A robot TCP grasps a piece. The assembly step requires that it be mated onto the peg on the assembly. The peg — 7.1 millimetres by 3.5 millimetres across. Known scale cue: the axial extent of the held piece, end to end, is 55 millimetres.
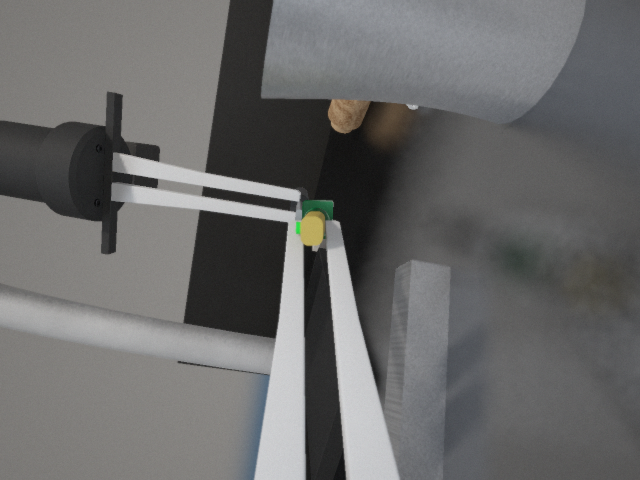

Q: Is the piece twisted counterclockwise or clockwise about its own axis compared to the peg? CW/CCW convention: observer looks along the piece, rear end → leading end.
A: Counterclockwise

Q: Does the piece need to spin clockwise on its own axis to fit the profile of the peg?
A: Yes

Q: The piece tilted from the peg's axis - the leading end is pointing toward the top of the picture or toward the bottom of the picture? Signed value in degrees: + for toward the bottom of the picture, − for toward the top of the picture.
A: 4

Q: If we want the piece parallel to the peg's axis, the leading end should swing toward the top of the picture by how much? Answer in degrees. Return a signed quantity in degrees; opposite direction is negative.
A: 4

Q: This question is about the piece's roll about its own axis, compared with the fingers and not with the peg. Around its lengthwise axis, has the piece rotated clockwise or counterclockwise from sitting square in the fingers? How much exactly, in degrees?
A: 0°

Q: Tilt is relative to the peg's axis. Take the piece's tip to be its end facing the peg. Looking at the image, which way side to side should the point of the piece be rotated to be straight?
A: Left

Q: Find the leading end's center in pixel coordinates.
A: (318, 218)

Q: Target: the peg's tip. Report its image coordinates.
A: (298, 215)

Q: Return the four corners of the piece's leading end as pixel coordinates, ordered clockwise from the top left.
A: (304, 199), (333, 200), (332, 236), (303, 235)

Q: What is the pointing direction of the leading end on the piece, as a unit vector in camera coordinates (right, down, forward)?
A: [0.05, -0.15, 0.99]

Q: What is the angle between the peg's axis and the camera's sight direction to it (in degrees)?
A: 9

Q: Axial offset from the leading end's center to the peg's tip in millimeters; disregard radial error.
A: Can't tell exactly when looking along the axis: probably 0 to 10 mm. A look from the side would settle it.

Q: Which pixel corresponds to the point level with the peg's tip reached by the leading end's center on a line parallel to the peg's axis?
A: (318, 217)
